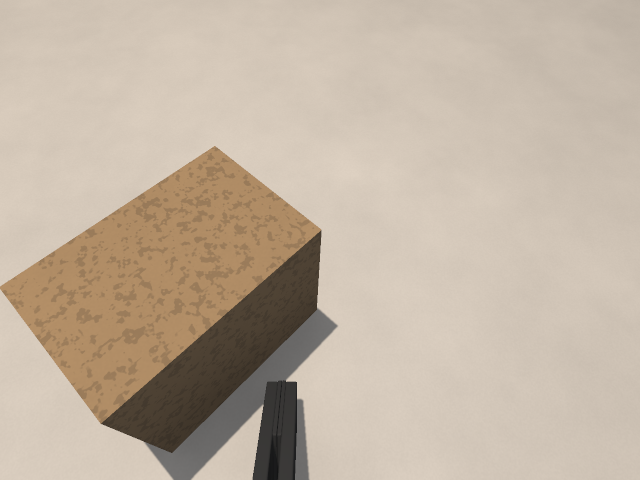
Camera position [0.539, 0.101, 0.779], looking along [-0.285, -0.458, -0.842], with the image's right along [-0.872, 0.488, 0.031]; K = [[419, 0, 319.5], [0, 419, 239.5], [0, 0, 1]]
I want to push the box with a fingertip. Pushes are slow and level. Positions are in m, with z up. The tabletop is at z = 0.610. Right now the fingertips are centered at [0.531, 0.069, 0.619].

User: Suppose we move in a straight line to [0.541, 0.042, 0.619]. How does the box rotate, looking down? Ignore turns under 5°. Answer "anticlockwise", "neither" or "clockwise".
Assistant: neither
